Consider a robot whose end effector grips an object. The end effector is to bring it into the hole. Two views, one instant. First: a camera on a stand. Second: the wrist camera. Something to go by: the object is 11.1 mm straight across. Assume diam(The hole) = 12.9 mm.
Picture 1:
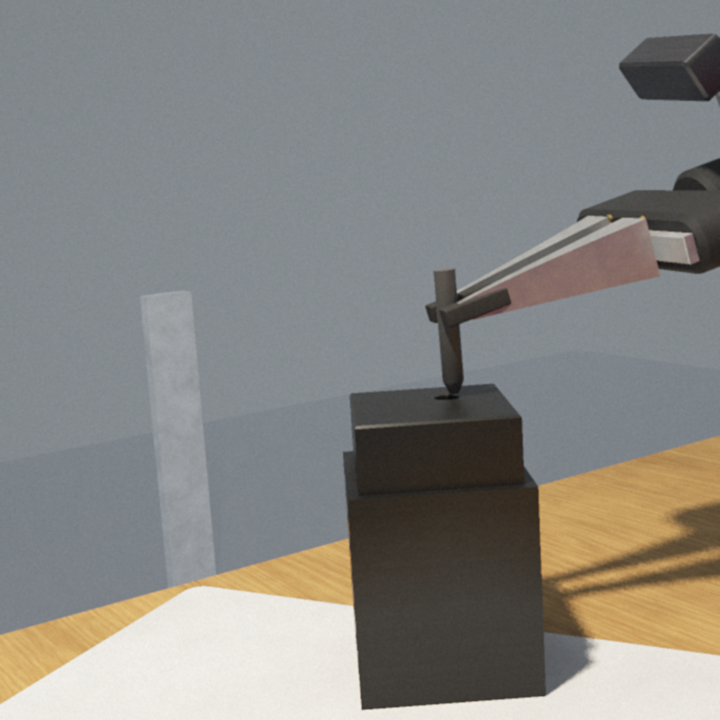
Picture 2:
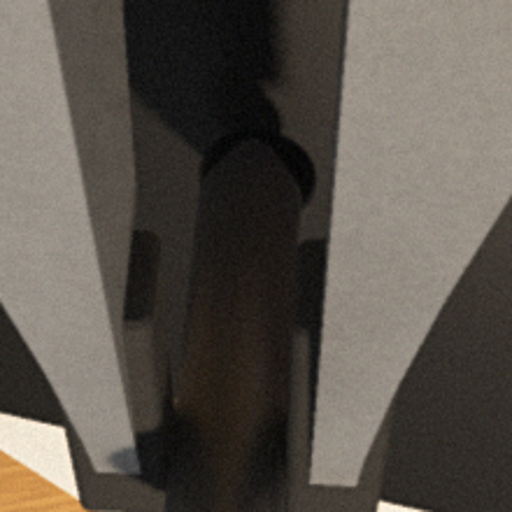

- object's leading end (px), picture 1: (454, 392)
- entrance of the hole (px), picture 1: (446, 397)
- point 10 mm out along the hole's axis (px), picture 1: (446, 378)
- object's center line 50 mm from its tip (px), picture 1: (446, 297)
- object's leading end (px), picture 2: (253, 157)
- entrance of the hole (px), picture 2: (257, 178)
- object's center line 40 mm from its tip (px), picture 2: (230, 432)
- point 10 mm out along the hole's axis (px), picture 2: (251, 237)
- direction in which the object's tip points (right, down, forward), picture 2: [0.08, -0.81, 0.58]
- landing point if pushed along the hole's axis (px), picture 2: (254, 147)
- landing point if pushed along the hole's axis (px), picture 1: (454, 396)

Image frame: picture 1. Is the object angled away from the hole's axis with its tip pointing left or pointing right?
right

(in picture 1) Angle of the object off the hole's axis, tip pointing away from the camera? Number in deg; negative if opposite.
1

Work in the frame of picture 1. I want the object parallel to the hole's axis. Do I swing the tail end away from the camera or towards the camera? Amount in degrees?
away, 1 degree

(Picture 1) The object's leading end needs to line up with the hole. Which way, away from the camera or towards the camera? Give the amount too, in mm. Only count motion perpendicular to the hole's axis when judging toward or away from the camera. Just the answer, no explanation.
towards, 2 mm

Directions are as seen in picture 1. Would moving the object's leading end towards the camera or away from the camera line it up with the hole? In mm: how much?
towards, 2 mm
